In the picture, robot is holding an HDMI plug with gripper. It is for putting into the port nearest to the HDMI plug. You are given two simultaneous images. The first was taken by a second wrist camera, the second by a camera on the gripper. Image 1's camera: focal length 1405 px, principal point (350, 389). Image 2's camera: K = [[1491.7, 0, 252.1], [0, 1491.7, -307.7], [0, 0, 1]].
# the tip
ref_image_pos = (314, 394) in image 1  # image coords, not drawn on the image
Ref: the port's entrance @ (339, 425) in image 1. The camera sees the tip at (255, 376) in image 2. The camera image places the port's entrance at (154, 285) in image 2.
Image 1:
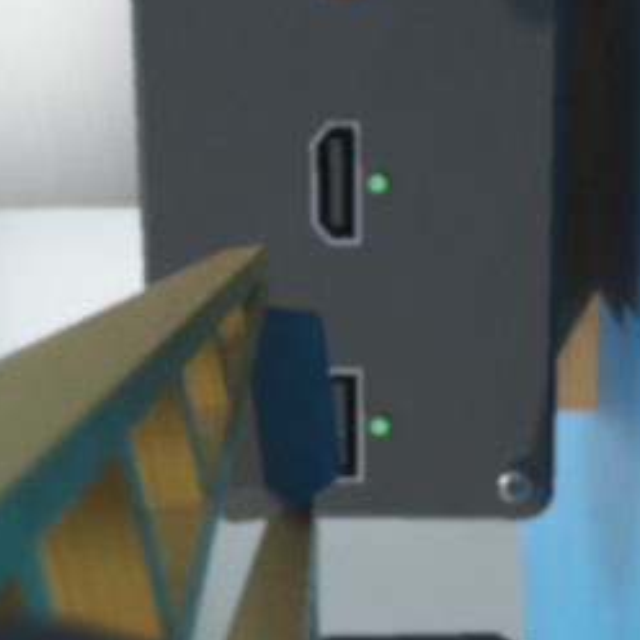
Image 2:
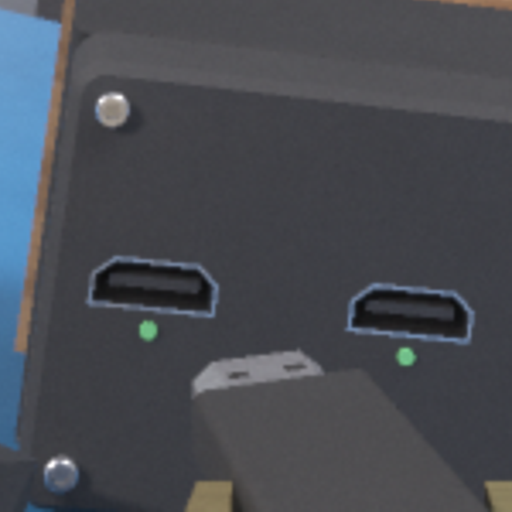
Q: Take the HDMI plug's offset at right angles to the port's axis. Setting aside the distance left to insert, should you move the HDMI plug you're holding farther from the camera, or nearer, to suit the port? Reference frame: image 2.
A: Nearer
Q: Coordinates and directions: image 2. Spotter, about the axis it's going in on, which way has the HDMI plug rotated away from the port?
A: Counterclockwise
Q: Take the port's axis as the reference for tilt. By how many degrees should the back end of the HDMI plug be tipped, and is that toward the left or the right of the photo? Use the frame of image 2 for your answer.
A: 11°, toward the left.
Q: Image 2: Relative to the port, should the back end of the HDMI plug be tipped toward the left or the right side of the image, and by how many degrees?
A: Toward the left side, 11 degrees
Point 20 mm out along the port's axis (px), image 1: (325, 467)
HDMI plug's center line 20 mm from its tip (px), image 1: (284, 403)
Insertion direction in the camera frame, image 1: [0.08, -0.23, 0.97]
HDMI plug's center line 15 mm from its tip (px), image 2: (299, 439)
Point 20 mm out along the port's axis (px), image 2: (159, 356)
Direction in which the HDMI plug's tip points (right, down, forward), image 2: [-0.28, 0.03, 0.96]
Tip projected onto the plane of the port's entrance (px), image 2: (235, 288)
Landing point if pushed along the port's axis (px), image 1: (333, 352)
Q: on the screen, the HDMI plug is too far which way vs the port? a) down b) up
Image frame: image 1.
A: b
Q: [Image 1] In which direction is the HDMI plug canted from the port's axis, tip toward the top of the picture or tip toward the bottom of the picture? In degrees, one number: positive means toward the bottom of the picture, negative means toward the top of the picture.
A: 11
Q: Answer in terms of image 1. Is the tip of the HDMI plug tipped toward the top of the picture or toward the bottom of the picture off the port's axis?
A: Down
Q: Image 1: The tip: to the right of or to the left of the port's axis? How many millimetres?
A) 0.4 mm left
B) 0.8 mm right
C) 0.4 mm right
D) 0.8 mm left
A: D
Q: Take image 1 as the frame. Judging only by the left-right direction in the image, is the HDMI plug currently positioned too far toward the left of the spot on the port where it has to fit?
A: Yes
